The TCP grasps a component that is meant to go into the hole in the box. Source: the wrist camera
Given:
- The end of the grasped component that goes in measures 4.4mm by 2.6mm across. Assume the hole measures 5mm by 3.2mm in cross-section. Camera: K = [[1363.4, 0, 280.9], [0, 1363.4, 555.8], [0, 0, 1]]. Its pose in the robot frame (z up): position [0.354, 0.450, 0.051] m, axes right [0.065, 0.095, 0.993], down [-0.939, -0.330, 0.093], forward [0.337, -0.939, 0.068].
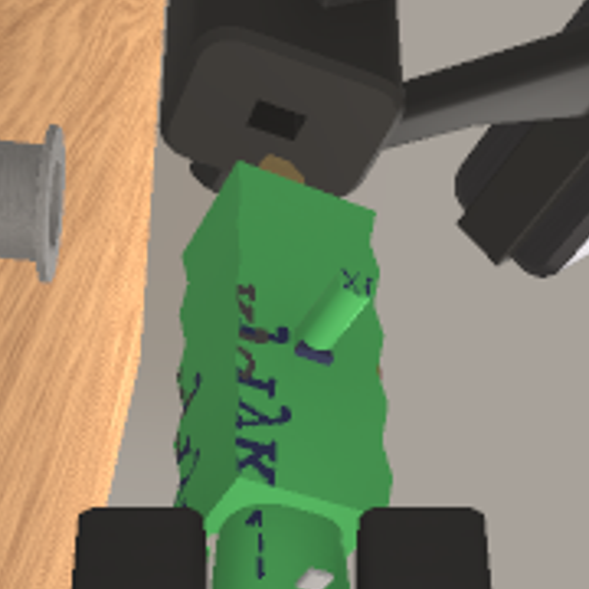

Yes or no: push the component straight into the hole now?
No. Roll the component 4 degrees anticlockwise, as seen from its tail end. Then push it straight in.
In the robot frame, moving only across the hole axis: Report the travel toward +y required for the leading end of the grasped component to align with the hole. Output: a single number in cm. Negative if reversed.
0.00
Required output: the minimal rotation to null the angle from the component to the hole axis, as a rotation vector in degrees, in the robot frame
[0, -1, 0]
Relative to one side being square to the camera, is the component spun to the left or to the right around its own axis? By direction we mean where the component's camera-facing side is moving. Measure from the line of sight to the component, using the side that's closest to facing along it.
right
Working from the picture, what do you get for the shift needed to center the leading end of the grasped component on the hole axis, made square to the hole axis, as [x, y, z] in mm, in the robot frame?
[0.0, 0.0, 0.0]
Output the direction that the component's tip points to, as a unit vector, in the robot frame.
[0.97, -0.22, -0.05]
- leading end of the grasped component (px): [276, 162]
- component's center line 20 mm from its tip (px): [278, 327]
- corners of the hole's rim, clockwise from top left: [258, 99], [307, 116], [294, 141], [245, 125]
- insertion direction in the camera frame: [0.00, -0.85, 0.53]
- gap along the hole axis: 0.57 cm
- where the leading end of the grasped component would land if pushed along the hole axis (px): [276, 120]
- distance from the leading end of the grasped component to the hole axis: 0.00 cm
